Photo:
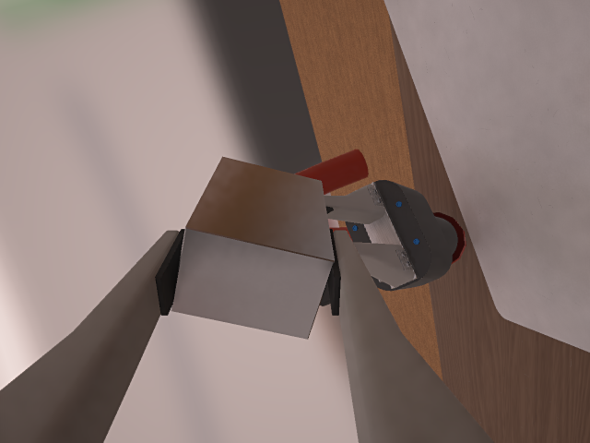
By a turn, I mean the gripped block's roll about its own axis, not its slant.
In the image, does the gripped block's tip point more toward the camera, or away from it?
away
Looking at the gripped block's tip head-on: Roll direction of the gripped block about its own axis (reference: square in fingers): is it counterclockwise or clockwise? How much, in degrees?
counterclockwise, 14 degrees
